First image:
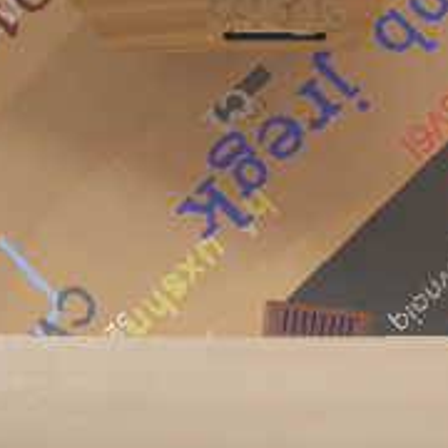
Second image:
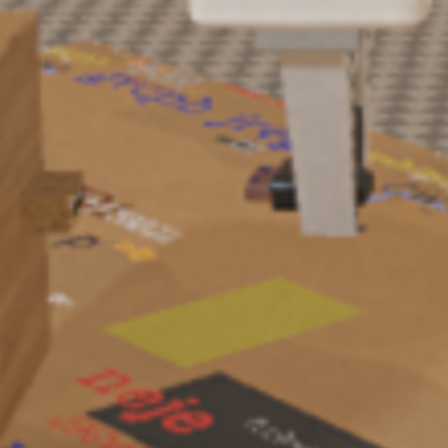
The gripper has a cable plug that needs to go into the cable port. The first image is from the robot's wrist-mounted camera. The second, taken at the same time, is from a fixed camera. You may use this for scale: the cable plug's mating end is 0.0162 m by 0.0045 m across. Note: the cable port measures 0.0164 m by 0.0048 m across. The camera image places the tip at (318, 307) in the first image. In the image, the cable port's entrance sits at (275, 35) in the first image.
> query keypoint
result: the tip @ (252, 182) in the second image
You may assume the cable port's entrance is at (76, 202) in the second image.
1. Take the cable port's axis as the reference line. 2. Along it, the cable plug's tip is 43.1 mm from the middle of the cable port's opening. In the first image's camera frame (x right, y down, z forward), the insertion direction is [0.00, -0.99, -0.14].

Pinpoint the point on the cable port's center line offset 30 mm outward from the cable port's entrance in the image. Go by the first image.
(275, 220)
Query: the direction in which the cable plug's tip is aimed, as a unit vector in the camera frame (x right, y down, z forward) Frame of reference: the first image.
[0.12, -0.98, -0.14]
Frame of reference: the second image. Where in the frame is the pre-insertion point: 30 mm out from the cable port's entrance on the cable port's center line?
(196, 204)
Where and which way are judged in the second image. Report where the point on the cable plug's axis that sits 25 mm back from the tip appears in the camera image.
(350, 187)
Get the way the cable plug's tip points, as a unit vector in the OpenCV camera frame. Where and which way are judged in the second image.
[-0.97, -0.01, 0.25]
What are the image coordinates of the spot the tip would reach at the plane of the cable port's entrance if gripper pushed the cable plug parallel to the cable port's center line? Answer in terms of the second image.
(81, 180)
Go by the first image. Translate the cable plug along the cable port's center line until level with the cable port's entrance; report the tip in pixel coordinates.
(318, 29)
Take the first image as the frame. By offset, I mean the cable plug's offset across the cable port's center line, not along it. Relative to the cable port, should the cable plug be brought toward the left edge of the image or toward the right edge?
It should be brought toward the left edge.
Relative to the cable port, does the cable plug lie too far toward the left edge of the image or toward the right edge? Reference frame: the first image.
It lies too far toward the right edge.
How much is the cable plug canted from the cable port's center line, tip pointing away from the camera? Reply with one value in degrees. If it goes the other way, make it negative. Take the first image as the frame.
+1
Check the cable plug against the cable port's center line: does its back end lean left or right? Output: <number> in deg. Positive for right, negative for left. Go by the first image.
-7
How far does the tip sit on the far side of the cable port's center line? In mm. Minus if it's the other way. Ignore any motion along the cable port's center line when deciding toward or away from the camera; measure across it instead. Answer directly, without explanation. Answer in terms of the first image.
-3
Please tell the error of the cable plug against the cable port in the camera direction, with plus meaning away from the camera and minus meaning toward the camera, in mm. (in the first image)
-3 mm
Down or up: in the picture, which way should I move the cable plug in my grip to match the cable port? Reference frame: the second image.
down
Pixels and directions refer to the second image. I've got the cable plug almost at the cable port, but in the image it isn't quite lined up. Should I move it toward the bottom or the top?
bottom
